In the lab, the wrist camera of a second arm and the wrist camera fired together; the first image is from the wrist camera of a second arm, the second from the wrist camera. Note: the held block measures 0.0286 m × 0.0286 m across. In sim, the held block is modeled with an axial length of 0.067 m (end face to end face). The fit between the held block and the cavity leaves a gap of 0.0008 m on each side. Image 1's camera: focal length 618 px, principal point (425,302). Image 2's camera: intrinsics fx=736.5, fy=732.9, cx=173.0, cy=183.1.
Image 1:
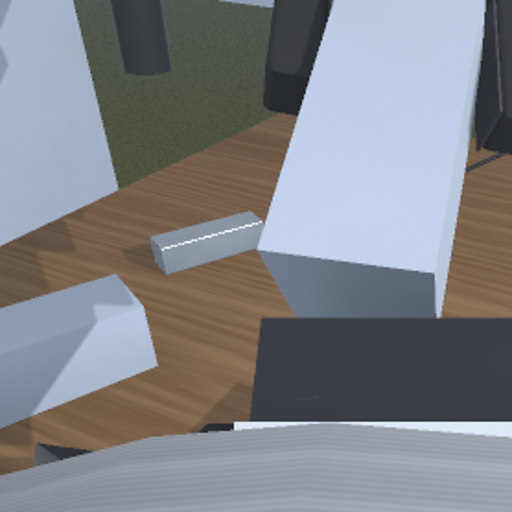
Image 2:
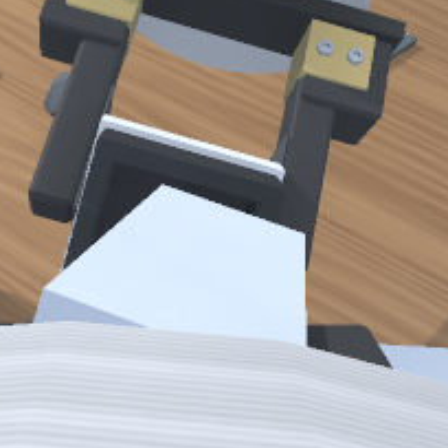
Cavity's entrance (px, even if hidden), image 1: (405,361)
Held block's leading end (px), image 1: (356,298)
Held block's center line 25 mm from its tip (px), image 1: (383,182)
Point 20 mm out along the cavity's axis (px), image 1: (406,257)
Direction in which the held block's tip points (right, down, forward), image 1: [-0.16, 0.90, -0.40]
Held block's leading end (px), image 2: (209,276)
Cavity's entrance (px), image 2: (165,253)
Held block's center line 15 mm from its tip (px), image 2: (199,300)
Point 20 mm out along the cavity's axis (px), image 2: (163,285)
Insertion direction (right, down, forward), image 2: [0.01, -0.20, 0.98]
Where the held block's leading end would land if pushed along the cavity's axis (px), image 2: (207,259)
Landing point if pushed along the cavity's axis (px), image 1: (353,358)
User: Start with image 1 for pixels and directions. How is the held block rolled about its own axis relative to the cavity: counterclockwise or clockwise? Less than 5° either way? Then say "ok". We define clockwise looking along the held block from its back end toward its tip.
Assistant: ok
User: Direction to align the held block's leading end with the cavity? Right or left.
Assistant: Right
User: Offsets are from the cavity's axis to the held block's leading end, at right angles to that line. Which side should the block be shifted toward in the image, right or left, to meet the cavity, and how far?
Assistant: Right, 8.8 mm
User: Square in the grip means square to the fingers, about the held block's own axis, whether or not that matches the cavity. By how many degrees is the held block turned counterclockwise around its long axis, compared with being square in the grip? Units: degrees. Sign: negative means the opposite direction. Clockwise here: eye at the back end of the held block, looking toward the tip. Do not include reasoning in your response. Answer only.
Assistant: -17.6
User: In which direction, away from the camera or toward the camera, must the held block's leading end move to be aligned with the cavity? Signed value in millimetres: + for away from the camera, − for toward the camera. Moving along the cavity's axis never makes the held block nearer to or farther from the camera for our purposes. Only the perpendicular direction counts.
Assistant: 0.6
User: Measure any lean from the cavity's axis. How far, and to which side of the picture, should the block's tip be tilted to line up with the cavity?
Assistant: 9.3° to the right
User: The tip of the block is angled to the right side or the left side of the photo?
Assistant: It is angled to the left side.
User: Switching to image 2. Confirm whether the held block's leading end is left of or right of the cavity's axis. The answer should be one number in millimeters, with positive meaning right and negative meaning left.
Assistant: 8.8
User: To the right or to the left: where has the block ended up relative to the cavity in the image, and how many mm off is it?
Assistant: To the right, 8.8 mm
